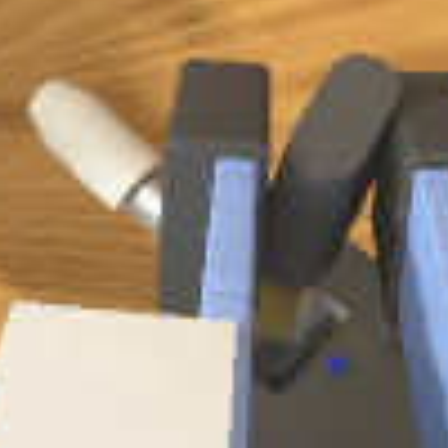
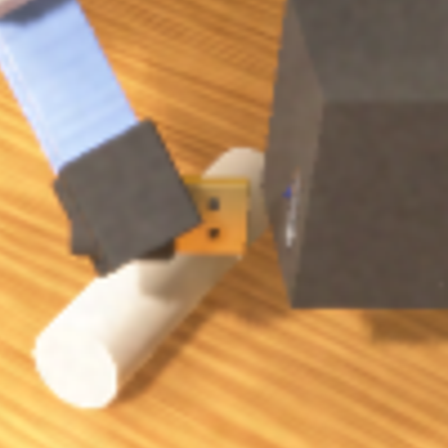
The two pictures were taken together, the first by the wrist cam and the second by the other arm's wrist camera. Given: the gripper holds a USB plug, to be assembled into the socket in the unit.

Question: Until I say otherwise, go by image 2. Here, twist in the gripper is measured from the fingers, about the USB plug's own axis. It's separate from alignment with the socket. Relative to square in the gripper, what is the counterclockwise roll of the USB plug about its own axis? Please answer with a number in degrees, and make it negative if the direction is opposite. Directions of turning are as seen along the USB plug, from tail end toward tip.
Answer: -23.4
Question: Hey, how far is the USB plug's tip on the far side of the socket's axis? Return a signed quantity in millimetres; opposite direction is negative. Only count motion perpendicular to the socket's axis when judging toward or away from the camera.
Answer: -2
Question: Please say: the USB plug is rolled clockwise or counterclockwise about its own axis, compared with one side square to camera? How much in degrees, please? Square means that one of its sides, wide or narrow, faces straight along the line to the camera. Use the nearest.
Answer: Hard to tell from this view: somewhere between 23.0° clockwise and 6.0° counterclockwise. A closer look or another angle would help.
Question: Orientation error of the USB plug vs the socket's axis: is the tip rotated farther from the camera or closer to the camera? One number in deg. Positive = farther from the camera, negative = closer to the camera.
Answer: -4.4
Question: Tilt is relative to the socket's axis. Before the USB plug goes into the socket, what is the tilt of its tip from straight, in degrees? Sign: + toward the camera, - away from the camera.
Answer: +4.4°
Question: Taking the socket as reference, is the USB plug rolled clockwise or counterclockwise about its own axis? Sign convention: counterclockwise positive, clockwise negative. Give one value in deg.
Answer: 13.8
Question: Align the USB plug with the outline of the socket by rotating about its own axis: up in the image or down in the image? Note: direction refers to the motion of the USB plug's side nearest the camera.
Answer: Down
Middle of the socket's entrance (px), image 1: (297, 337)
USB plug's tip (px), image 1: (289, 289)
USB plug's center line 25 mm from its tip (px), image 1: (336, 145)
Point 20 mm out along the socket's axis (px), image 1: (317, 234)
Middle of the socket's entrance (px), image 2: (293, 209)
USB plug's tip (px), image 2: (247, 215)
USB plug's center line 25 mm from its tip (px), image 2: (97, 213)
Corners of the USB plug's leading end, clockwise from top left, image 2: (248, 175), (250, 184), (245, 254), (243, 245)
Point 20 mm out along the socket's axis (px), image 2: (175, 210)
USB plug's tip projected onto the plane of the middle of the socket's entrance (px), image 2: (295, 215)
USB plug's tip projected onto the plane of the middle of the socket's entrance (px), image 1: (282, 328)
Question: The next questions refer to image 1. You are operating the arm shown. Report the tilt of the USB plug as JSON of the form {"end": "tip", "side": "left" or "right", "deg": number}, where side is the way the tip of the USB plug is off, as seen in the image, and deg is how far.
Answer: {"end": "tip", "side": "left", "deg": 4.4}
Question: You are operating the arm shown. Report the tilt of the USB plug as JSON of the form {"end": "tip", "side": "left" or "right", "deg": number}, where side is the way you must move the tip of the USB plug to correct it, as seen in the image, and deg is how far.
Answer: {"end": "tip", "side": "right", "deg": 4.4}
